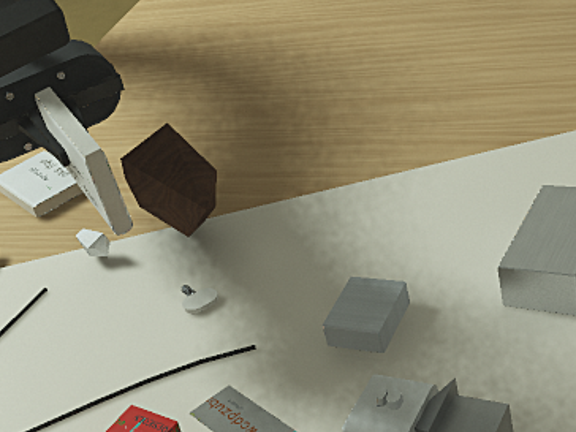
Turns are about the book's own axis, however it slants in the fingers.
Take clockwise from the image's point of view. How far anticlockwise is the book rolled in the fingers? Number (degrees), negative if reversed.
+4
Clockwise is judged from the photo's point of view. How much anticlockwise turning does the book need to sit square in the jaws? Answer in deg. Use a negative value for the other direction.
-4
